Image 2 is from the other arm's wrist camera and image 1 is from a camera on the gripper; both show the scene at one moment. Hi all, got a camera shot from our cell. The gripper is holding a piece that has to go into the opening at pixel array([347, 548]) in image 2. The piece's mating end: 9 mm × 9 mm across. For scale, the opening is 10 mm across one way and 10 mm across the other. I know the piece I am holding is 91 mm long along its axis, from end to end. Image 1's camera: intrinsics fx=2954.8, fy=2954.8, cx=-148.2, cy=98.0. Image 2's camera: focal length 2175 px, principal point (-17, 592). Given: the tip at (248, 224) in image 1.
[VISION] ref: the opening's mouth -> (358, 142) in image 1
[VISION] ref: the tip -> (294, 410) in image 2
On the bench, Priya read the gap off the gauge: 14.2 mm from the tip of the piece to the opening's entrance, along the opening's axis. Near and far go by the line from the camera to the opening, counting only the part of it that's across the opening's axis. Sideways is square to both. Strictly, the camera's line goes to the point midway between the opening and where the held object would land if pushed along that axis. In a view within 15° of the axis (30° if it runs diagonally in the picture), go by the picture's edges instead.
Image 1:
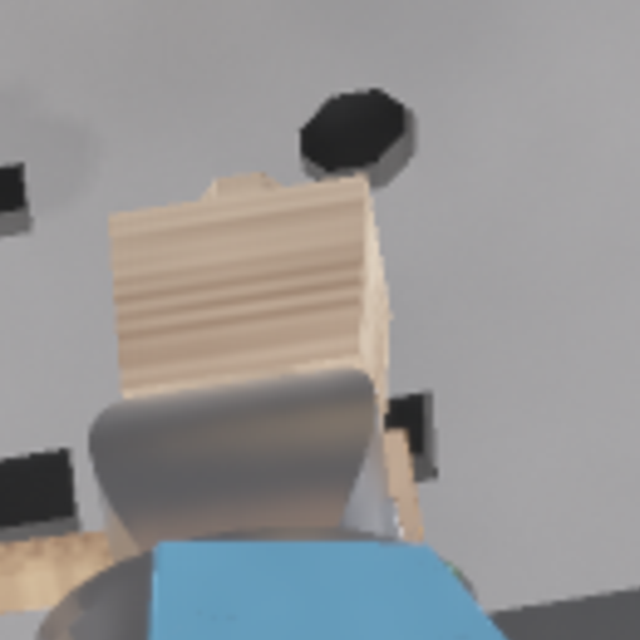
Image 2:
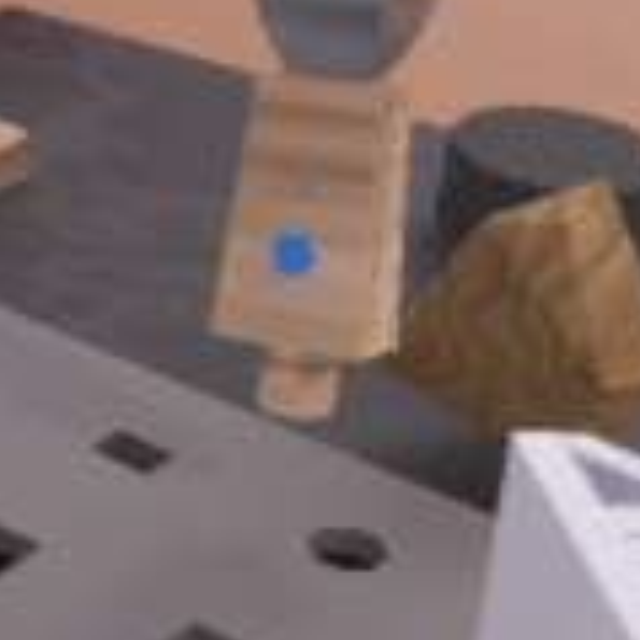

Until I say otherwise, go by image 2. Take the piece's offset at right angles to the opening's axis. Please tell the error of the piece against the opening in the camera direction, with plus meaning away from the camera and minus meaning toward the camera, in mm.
+7.9 mm
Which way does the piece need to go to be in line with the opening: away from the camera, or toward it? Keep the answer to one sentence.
It needs to go toward the camera.
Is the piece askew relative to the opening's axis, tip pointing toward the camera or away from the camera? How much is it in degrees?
16° toward
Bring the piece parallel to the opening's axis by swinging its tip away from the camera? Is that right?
Yes
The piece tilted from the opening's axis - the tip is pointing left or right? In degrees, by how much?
3° right
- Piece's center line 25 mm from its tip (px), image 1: (250, 343)
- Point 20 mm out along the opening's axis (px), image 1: (415, 267)
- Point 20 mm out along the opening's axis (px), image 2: (373, 412)
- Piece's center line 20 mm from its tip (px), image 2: (313, 253)
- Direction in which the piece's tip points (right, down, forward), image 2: [-0.07, 0.95, 0.32]
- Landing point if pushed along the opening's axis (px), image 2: (278, 503)
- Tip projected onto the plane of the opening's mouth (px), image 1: (215, 137)
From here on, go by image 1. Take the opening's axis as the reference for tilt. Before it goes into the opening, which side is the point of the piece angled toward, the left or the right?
It's angled toward the right.
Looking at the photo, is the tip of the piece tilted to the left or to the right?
To the right.
